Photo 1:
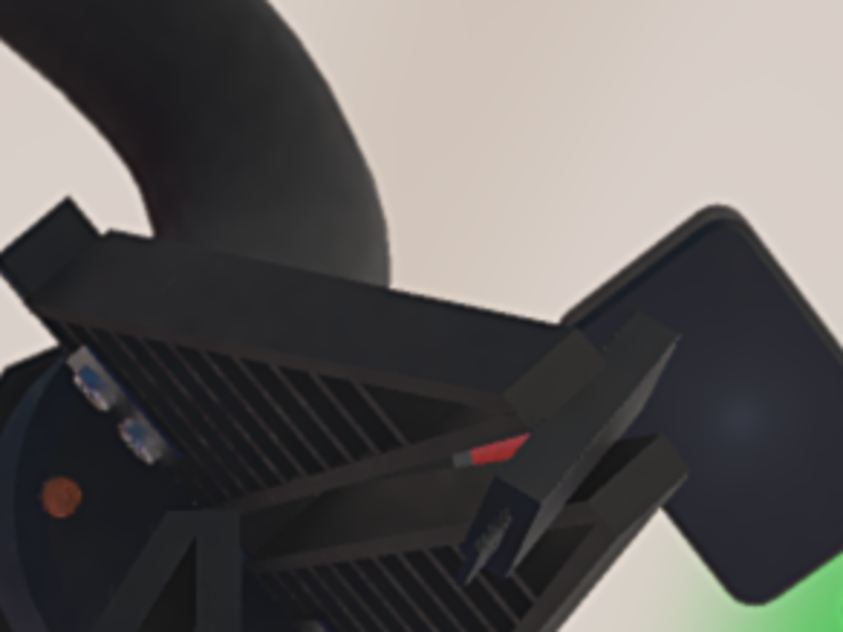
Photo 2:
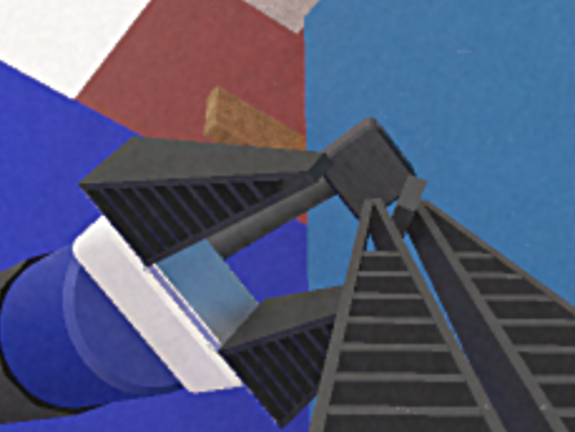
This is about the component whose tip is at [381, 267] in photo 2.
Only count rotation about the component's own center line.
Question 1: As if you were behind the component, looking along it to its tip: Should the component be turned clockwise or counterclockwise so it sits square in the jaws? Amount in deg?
25 deg counterclockwise

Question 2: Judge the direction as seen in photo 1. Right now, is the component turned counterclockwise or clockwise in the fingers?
Counterclockwise

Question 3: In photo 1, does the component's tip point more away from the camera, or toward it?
Toward

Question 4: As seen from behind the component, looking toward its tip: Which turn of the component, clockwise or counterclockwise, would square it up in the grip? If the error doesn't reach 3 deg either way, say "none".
Counterclockwise

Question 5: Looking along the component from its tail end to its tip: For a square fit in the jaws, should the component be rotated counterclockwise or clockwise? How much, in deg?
25 deg counterclockwise
